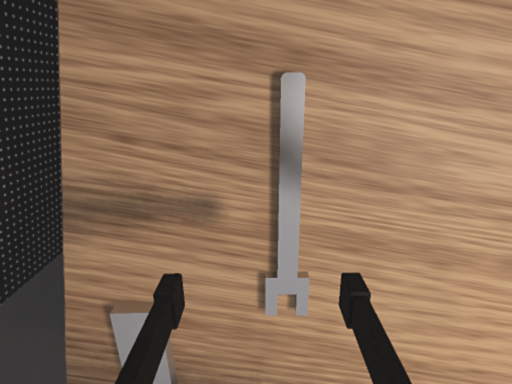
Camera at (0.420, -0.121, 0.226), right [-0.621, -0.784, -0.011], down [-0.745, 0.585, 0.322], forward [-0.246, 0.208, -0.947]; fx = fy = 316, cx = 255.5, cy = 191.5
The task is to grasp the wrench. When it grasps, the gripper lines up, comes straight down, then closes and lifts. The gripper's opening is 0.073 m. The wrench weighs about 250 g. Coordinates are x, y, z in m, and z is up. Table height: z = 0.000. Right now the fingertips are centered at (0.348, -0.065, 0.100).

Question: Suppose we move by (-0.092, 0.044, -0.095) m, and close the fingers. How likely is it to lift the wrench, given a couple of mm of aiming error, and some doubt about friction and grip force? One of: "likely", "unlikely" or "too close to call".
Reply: too close to call

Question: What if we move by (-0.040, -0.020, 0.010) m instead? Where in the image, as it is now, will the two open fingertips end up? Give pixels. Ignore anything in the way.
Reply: (270, 337) and (430, 337)

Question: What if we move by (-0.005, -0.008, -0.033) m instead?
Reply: (212, 253) and (341, 252)

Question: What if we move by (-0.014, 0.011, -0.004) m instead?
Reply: (187, 315) and (333, 315)
